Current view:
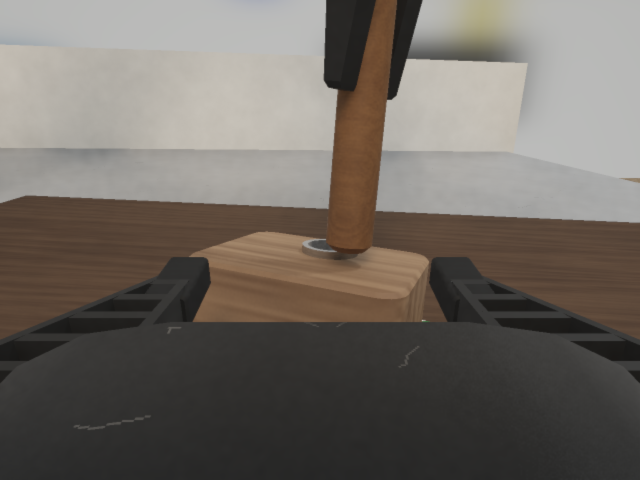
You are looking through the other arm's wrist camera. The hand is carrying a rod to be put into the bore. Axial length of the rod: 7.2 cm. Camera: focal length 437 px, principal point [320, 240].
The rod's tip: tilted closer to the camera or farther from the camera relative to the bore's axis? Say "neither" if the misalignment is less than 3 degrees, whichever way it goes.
neither

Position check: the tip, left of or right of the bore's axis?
Right

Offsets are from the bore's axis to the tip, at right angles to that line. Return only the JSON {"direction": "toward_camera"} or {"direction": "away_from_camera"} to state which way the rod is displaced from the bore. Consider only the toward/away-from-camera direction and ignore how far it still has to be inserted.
{"direction": "toward_camera"}

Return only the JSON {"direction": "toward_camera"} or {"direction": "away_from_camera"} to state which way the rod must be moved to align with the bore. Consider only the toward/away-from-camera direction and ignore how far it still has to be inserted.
{"direction": "away_from_camera"}

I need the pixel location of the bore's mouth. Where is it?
[330, 245]

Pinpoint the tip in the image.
[348, 249]

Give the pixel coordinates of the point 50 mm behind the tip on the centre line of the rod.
[364, 72]

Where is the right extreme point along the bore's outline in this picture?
[353, 246]

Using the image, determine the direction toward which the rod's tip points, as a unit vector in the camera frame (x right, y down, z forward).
[-0.07, 0.97, 0.23]

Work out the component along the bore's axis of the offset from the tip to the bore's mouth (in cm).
0.20 cm

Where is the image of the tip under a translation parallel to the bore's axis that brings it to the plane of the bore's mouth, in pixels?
[347, 256]

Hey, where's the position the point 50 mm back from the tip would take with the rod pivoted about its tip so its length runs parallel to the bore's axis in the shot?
[362, 73]
